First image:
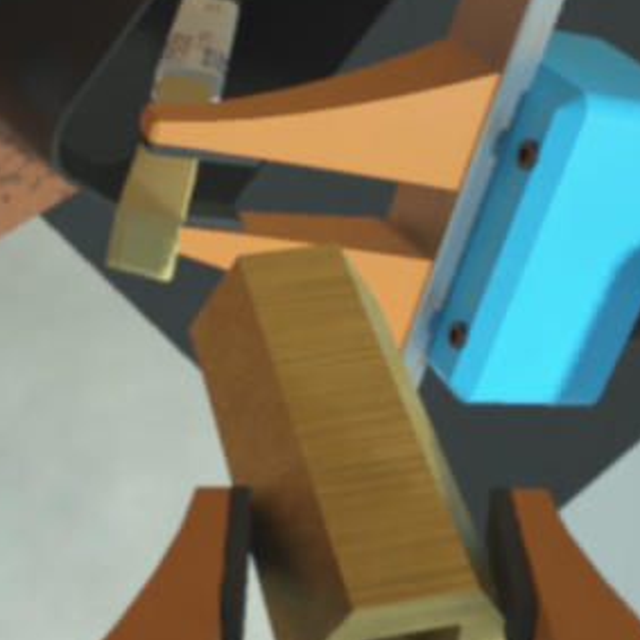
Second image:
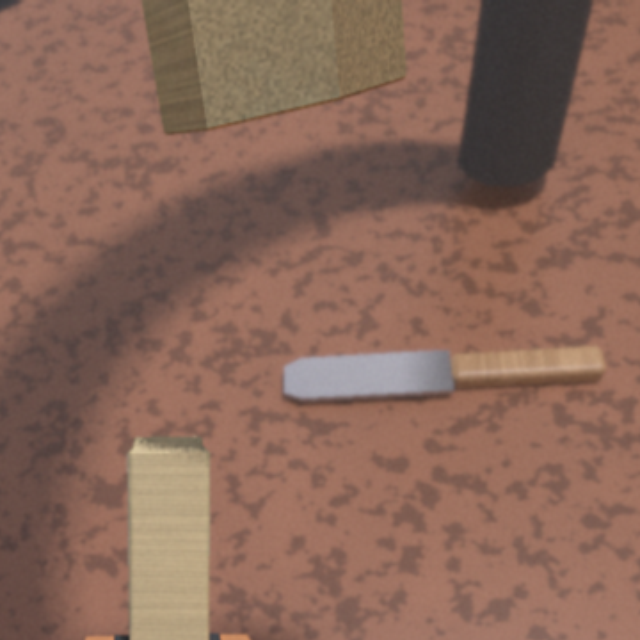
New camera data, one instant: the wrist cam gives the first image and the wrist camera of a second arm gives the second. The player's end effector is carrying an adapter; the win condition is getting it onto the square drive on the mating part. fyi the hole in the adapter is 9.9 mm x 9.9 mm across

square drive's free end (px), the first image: [142, 249]
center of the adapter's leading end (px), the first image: [284, 314]
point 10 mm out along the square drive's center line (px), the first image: [134, 278]
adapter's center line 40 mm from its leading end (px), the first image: [377, 581]
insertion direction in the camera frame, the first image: [0.02, -0.56, 0.83]
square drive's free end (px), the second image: [167, 436]
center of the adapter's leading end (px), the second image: [281, 108]
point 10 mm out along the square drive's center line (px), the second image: [167, 350]
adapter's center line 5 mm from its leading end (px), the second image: [274, 49]
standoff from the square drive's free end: 30.4 mm
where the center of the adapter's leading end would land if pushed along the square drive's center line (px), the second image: [275, 432]
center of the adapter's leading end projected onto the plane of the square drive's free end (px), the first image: [288, 218]
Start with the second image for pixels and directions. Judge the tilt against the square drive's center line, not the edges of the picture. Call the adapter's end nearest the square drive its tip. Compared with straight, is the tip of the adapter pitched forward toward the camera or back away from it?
The tip is pitched back away from the camera.
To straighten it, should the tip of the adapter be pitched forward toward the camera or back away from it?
The tip should be pitched forward toward the camera.
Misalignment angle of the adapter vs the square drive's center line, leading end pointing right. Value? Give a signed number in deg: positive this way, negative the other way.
+10
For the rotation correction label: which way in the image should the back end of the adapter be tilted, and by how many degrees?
Right, 10°
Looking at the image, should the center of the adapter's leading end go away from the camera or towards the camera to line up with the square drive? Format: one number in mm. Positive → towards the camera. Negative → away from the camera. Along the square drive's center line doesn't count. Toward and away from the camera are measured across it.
-17.5
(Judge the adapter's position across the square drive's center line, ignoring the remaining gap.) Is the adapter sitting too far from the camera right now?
No
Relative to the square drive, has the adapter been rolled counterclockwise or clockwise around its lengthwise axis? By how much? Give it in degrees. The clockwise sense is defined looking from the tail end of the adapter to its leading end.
counterclockwise, 15°
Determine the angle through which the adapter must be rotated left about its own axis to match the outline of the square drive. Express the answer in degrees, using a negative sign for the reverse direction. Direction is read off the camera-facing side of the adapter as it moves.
+15
